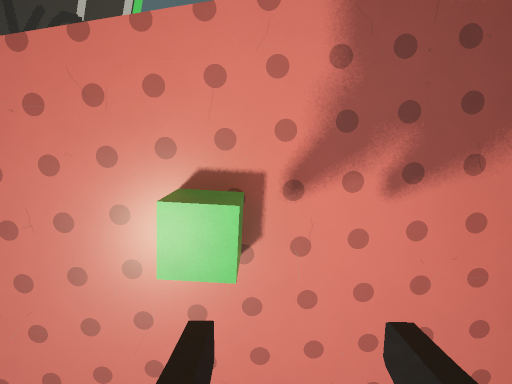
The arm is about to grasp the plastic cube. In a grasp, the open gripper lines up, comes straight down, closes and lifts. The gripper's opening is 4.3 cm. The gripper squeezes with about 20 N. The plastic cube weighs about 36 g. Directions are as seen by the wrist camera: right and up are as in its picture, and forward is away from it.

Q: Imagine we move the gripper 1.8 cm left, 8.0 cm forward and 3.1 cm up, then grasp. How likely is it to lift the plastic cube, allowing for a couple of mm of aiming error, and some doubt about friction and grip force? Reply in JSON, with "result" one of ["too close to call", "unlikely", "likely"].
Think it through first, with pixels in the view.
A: Open fingertips: [200, 203] and [284, 203]
Their height above the table: 0.3 cm
Way in: a finger hits the plastic cube at [175, 228].
Answer: {"result": "unlikely"}
